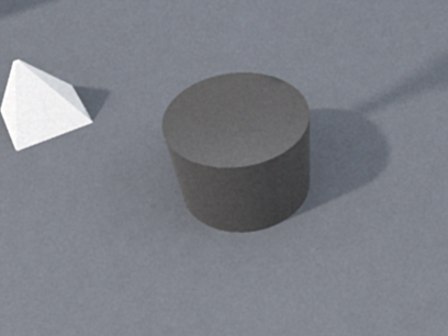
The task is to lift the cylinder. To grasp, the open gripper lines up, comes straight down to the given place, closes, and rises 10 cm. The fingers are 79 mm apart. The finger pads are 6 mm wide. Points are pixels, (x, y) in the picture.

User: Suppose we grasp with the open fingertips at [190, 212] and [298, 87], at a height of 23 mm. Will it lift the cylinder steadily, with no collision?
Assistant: Yes.
